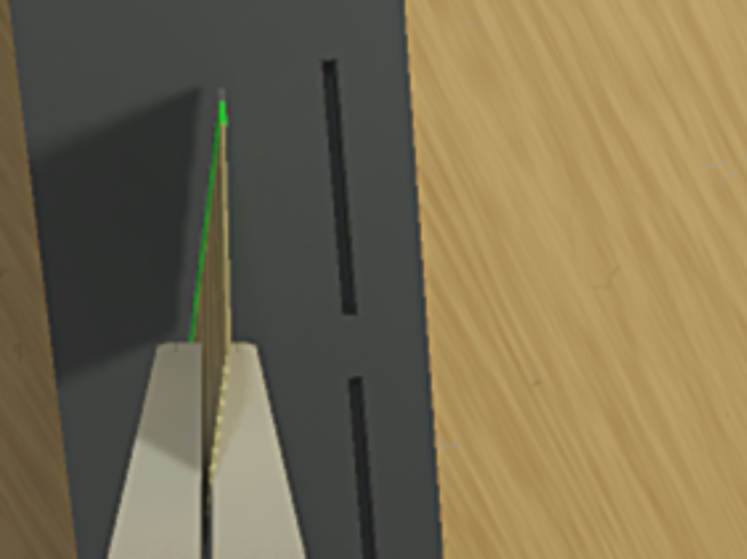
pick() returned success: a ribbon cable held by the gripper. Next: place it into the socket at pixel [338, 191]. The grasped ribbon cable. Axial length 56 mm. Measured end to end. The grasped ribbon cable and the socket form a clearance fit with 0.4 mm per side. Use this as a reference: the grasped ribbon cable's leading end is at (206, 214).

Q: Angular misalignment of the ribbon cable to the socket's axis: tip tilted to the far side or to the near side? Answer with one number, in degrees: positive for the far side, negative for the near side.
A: -1

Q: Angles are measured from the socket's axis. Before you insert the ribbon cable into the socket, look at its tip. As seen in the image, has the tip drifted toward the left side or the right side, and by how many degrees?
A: The right side, 2 degrees

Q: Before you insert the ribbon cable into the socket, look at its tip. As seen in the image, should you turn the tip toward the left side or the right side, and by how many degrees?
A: The left side, 2 degrees

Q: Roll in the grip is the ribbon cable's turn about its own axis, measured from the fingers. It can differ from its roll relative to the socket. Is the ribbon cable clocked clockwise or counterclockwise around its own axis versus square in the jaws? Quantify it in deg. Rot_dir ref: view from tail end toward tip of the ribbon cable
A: 7° clockwise

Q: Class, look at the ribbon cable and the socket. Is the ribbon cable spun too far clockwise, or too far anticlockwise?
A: clockwise

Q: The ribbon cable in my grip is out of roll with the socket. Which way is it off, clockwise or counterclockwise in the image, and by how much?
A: Clockwise, by 12°.

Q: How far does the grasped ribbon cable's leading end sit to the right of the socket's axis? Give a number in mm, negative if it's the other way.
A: -14.0

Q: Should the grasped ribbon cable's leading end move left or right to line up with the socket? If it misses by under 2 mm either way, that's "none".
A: right

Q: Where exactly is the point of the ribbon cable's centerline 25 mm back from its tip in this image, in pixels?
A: (205, 328)

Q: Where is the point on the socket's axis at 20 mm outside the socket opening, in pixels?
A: (361, 271)

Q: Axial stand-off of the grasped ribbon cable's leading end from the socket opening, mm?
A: 2.7 mm

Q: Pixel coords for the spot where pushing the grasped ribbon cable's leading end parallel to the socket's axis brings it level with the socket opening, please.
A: (205, 204)
